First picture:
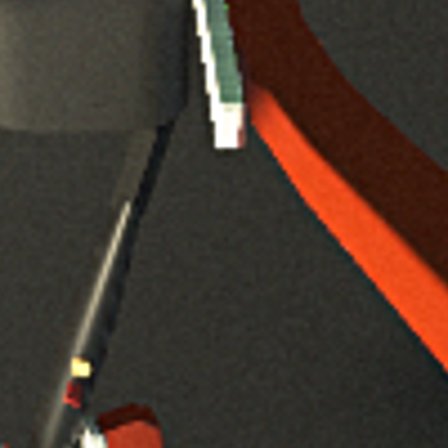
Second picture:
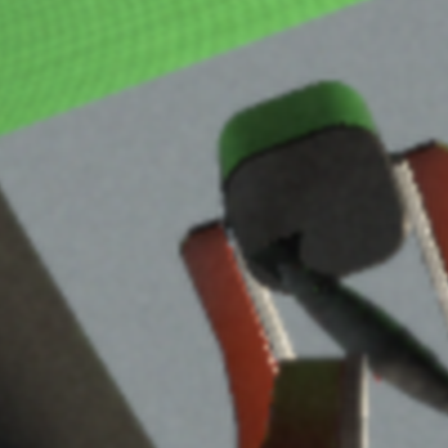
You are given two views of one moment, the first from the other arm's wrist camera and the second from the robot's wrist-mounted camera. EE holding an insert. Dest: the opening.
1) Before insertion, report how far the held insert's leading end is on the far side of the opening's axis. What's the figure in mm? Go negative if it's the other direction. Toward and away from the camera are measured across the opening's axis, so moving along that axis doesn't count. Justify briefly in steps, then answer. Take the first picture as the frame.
The first picture: tip at [158, 120], opening at [129, 94]
The second picture: tip at [264, 256], opening at [289, 246]
Let g be the gap along the axis, d the offset away from the first picture's camera, and s the offset to the right in the first picture
s ≈ 3.0 mm
In the first picture it looks 2.7 mm out along the axis: 0.81 g - 0.59 d + 0.01 s = 2.7
In the second picture it looks 0.7 mm out along the axis: 0.31 g - 0.93 d + 0.19 s = 0.7
Solving: g = 4.2 mm, d = 1.3 mm
Answer: 1.3

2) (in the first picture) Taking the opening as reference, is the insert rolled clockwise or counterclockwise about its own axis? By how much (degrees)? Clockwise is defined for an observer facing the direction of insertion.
Unclear from this view: somewhere between 11 degrees clockwise and 25 degrees counterclockwise. A closer look or another angle would help.

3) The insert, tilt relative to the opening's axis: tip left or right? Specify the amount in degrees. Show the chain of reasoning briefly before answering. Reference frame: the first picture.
Tip at [158, 120]
30 mm back along its center line: [89, 328]
If it were straight, that would be at [156, 336]
The difference has a component of 67.2 px left
At about 8.91 px/mm, that's 67.2 / 8.91 = 7.5 mm
Its rear end leans asin(7.5 / 30) = 14° that way, so its tip points right
Answer: 14 degrees right
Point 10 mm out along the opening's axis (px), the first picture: [129, 172]
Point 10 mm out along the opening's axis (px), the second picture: [294, 271]
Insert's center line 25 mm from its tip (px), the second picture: [327, 303]
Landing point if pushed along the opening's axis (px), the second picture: [263, 246]
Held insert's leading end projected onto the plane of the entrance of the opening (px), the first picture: [158, 87]

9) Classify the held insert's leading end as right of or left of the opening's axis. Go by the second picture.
Left

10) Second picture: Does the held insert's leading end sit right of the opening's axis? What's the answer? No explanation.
No
